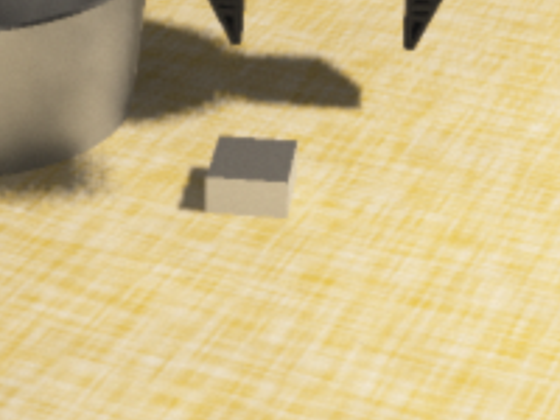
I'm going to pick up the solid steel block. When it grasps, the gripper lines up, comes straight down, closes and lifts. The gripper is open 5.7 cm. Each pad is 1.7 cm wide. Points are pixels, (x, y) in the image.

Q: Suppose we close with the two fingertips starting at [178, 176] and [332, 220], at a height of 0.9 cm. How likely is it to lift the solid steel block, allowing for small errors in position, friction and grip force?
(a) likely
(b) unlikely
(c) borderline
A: c
